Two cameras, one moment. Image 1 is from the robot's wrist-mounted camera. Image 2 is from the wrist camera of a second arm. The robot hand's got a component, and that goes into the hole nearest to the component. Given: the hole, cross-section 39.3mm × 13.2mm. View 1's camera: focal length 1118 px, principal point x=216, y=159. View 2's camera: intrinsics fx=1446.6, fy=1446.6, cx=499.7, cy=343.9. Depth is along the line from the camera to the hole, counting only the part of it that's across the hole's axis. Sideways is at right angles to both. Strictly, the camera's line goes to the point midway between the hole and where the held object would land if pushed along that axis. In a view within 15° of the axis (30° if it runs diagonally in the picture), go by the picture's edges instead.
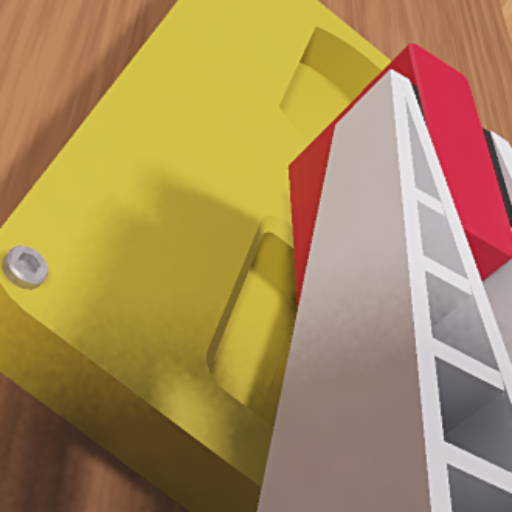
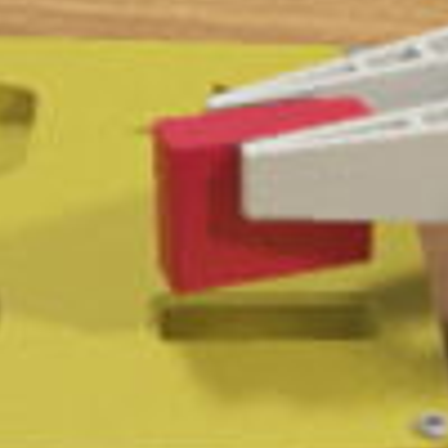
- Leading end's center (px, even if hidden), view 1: x=323, y=262
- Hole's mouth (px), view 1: x=280, y=313
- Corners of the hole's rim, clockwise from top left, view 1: x=273, y=219, x=334, y=267, x=288, y=426, x=214, y=370
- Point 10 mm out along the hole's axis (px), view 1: x=321, y=276
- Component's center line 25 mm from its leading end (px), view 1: x=441, y=156
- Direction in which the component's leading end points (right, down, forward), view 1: [-0.58, 0.62, 0.52]
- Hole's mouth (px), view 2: x=266, y=315
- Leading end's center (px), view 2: x=267, y=263
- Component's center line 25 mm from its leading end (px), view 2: x=267, y=139
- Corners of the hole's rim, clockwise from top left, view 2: x=159, y=297, x=367, y=295, x=374, y=334, x=158, y=336
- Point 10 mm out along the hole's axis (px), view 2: x=266, y=270
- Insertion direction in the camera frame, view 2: [-0.10, 0.82, 0.56]
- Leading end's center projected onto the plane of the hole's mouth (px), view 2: x=266, y=319
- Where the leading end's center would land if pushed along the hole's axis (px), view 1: x=274, y=308
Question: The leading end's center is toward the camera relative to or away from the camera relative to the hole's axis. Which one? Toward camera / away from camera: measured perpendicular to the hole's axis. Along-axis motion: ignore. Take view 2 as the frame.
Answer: Toward
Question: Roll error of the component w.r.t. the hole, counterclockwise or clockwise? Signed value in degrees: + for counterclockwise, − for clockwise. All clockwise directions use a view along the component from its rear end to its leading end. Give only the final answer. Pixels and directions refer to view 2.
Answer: 18
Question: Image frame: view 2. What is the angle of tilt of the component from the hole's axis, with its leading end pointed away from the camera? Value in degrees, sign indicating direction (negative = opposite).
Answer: -1
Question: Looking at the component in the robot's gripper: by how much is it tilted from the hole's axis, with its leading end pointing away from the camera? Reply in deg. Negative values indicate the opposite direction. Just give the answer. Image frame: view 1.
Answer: 0
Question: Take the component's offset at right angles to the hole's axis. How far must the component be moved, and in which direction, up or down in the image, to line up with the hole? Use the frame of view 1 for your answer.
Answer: 1.2 mm down
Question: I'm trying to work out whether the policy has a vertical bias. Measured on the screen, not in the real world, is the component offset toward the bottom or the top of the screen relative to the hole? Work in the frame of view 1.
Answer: Top
